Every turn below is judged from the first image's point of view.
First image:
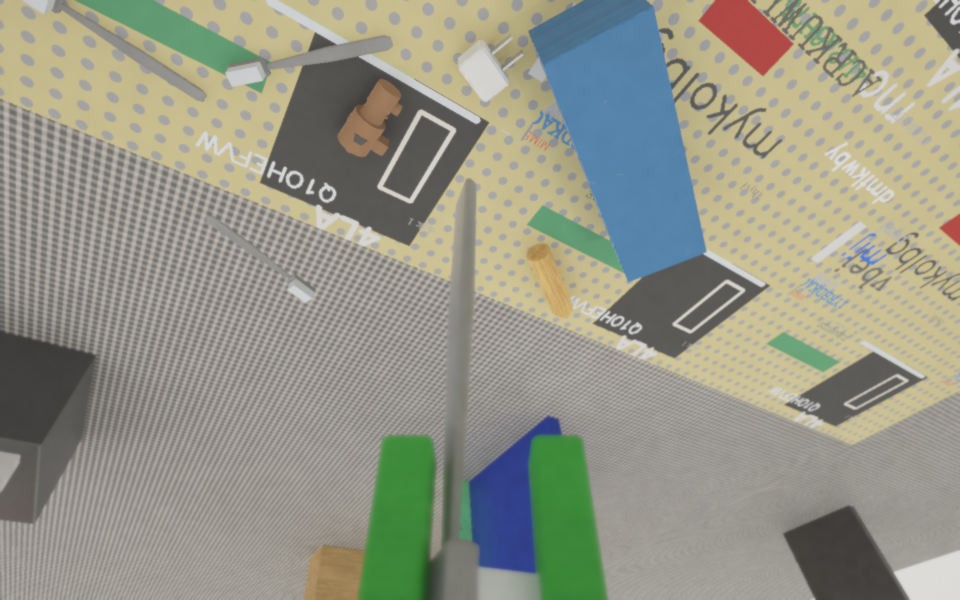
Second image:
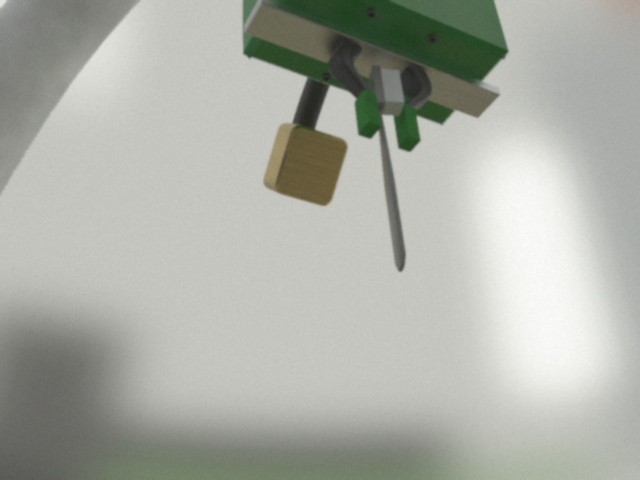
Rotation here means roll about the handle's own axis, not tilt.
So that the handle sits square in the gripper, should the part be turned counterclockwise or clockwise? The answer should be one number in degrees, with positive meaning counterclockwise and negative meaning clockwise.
20

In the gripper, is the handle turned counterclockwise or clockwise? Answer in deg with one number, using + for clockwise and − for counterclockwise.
20
